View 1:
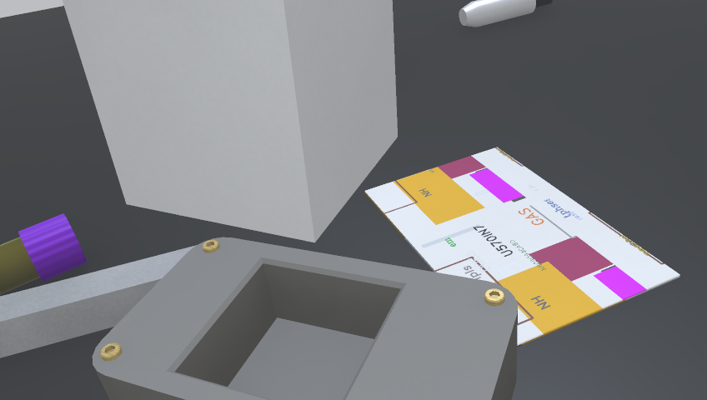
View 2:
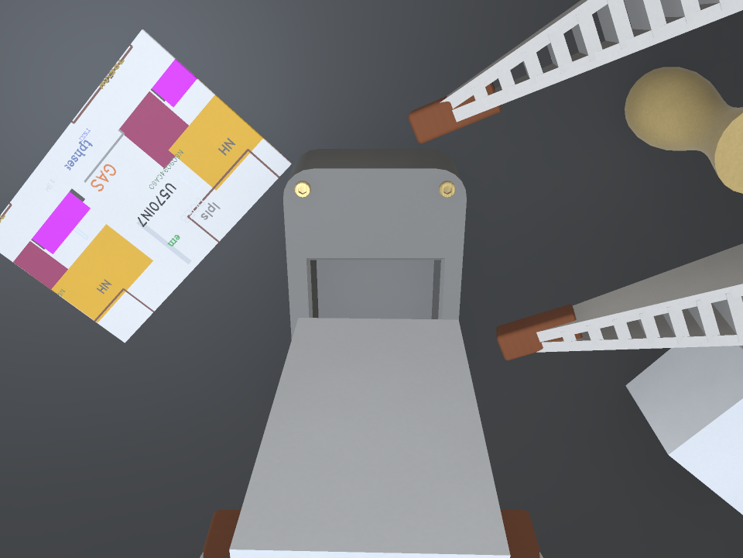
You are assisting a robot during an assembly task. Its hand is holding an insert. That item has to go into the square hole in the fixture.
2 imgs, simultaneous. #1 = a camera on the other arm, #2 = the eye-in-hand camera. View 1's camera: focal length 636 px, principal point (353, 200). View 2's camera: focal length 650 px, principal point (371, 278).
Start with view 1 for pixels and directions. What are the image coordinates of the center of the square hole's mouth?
(292, 325)
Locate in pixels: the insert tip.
(270, 168)
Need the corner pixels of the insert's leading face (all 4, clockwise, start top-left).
(126, 204), (239, 116), (397, 136), (314, 242)
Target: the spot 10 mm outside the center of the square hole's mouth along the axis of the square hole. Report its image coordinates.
(283, 290)
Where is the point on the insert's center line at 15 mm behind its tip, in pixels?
(257, 91)
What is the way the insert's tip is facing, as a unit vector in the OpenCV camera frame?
[0.07, 0.84, 0.53]
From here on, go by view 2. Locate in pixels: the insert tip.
(377, 387)
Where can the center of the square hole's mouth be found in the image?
(375, 319)
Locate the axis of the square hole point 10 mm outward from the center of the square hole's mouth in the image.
(375, 336)
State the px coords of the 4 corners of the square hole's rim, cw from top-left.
(310, 261), (441, 261), (435, 372), (314, 372)
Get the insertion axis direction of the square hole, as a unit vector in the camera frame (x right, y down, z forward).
[0.00, -0.43, 0.90]
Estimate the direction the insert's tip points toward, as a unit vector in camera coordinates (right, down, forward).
[0.03, -0.38, 0.92]
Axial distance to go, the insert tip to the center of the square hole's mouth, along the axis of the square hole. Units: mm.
40.6 mm
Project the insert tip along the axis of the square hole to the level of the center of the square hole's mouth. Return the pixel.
(376, 307)
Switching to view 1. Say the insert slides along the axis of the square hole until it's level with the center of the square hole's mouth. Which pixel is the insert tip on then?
(306, 329)
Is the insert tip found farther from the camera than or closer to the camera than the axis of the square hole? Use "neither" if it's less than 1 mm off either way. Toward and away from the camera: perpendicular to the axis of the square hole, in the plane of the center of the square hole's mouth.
closer
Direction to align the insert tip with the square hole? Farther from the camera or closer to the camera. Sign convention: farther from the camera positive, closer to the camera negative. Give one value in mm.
2.5
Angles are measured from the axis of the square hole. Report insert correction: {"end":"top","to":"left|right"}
{"end":"top","to":"left"}
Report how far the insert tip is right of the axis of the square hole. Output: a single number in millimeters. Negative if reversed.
2.9
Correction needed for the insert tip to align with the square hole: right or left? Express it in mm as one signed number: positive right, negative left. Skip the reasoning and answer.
-2.9
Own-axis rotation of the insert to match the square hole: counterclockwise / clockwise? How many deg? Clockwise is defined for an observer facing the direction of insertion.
0°
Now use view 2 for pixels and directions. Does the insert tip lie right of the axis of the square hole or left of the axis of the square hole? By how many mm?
0.4 mm right
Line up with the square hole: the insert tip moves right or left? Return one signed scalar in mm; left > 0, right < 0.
0.4
